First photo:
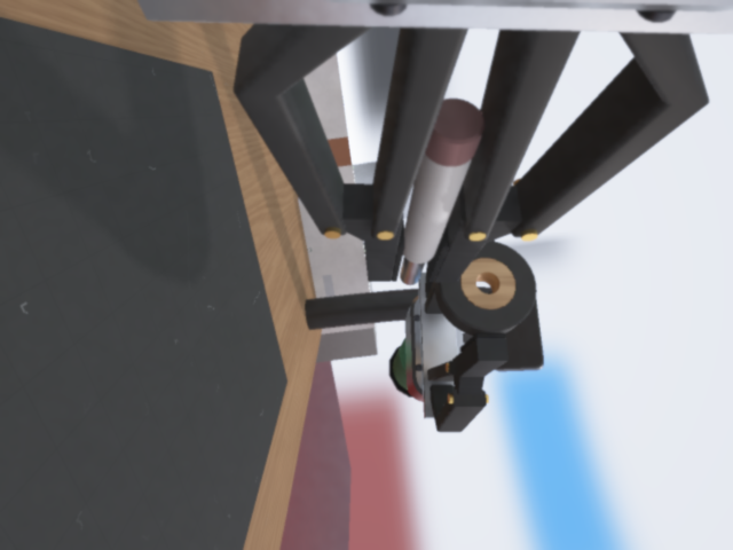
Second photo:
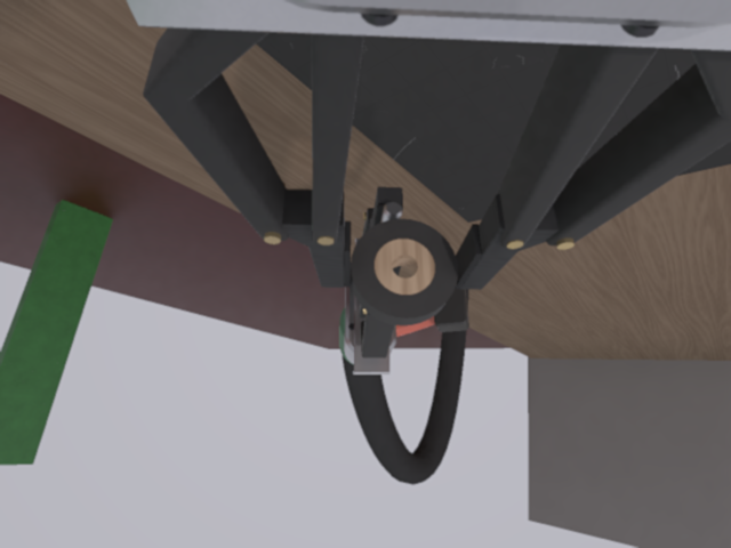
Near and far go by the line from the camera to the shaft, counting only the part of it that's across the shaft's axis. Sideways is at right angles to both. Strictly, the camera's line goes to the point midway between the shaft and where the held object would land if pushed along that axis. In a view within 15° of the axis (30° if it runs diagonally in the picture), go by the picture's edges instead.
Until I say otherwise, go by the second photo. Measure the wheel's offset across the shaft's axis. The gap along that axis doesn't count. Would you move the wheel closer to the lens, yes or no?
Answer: No

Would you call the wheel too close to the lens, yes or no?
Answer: Yes

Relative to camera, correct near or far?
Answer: Far

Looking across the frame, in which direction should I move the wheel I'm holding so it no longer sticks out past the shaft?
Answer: To the left.

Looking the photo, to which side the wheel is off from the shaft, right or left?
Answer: Right
